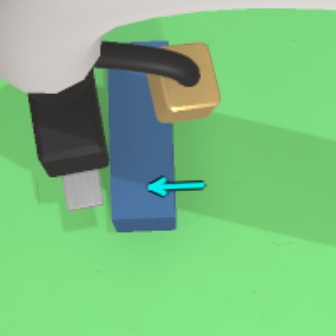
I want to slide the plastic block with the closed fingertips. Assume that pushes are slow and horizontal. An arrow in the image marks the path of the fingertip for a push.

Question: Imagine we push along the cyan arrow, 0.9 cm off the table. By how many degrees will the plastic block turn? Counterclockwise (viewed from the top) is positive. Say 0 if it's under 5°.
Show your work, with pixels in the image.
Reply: The push goes from (202, 185) to (150, 187).
In the image, it goes mostly left.
The center of mass is at (142, 137). Projected to the push's height, it's at (143, 143).
The push's line passes below the center of mass.
Pushing left, below the center of mass, turns it clockwise.
Answer: -18
